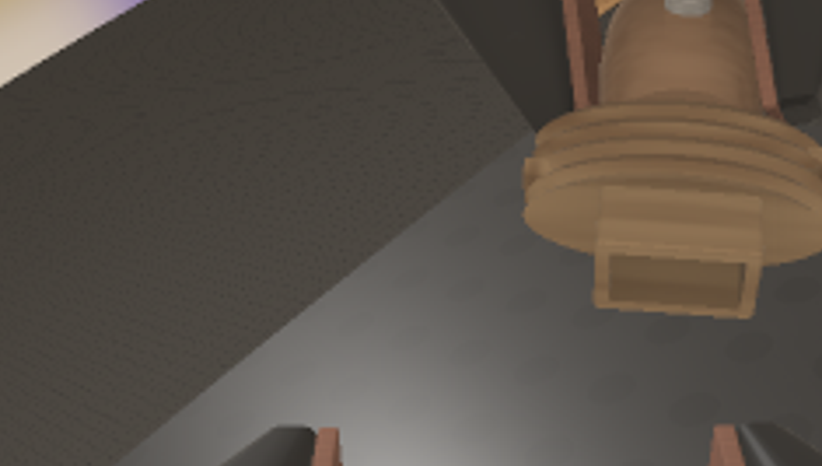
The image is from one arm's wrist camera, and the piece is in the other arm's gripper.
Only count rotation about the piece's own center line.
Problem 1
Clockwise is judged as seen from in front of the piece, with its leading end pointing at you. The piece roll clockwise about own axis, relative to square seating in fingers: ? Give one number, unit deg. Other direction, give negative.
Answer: 18
